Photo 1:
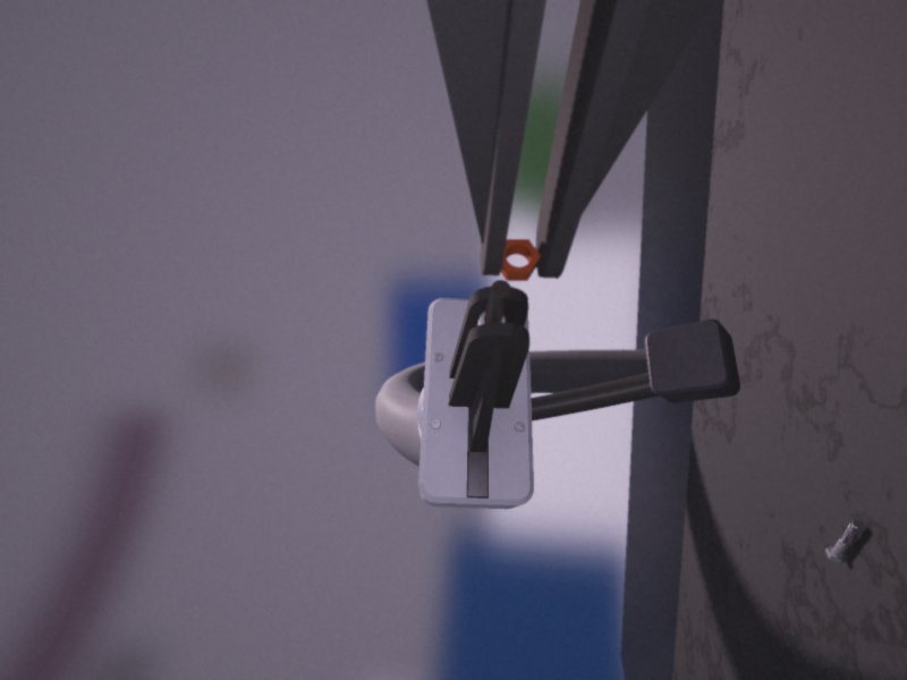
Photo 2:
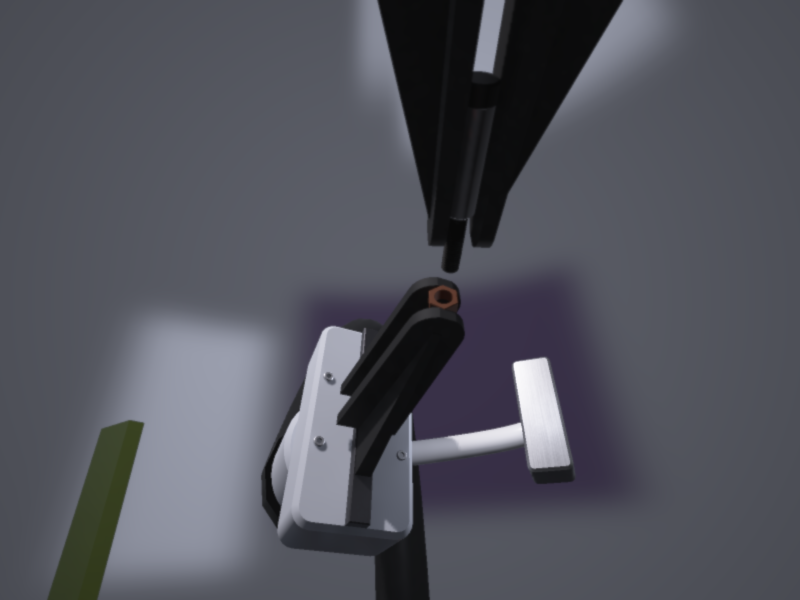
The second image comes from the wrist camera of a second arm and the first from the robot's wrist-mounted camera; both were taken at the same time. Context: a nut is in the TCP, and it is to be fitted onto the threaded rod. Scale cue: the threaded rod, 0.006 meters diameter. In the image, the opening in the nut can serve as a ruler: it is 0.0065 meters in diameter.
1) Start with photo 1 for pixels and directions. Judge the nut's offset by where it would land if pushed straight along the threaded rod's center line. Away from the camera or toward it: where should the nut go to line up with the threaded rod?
Toward it

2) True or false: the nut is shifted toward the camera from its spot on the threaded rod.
False
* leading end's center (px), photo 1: (516, 265)
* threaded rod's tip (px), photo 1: (501, 288)
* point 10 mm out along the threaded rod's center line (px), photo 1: (506, 270)
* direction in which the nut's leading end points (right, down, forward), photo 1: [0.02, 0.34, 0.94]
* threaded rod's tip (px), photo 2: (449, 267)
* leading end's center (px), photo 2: (443, 296)
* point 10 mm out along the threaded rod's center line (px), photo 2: (446, 289)
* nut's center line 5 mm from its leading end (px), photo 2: (442, 305)
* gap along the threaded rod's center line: 11 mm
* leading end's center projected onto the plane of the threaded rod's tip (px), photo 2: (447, 273)
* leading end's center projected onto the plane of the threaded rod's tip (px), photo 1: (510, 285)
